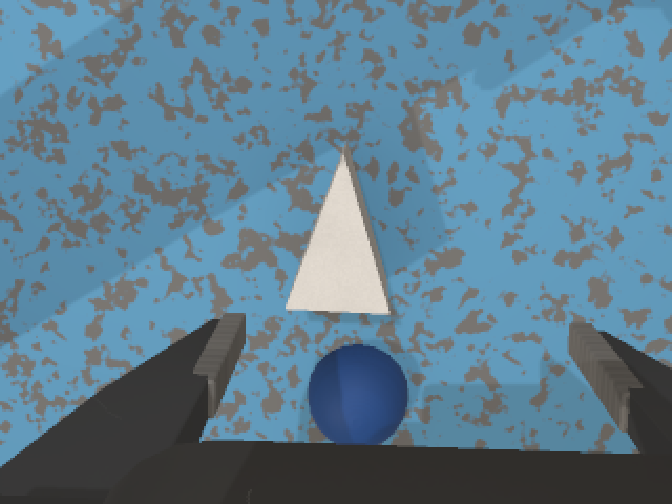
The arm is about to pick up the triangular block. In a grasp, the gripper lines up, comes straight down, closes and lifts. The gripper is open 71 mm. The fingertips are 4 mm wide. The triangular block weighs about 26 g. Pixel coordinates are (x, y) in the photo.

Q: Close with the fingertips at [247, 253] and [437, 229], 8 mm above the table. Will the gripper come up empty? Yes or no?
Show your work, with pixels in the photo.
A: Way in: clear.
The fingers overlap it by 23 mm from their tips.
Width at the pads: 25 mm
Once gripped, the pads press on it about 20° from head-on.
Weight: about 26 g
Center of mass: [341, 245], 2 mm horizontally from the middle of where it's gripped
The pads can hold that.
Answer: No
